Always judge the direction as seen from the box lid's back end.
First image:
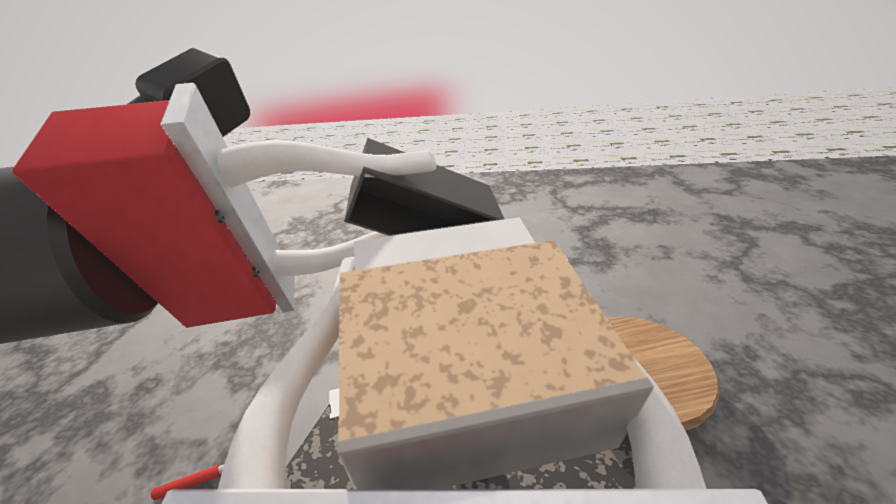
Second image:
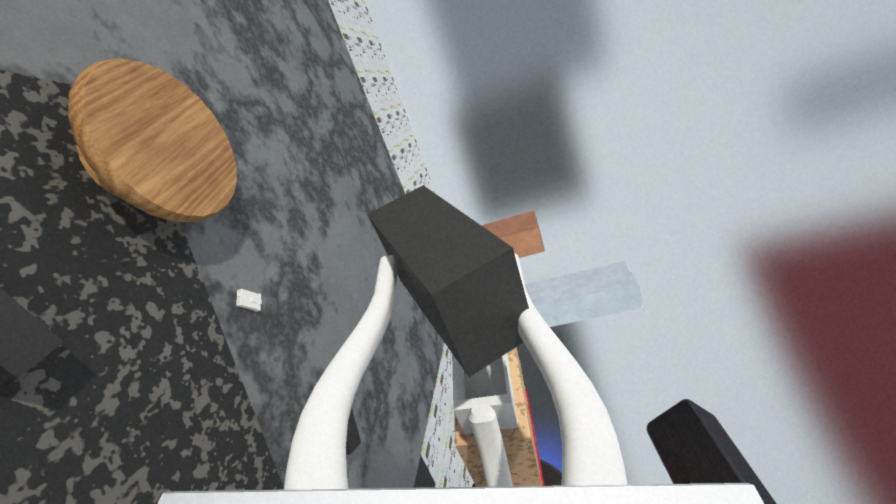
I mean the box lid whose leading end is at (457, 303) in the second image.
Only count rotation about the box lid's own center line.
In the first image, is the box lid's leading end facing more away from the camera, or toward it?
toward
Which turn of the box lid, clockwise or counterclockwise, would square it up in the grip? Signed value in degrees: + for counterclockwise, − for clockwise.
-26
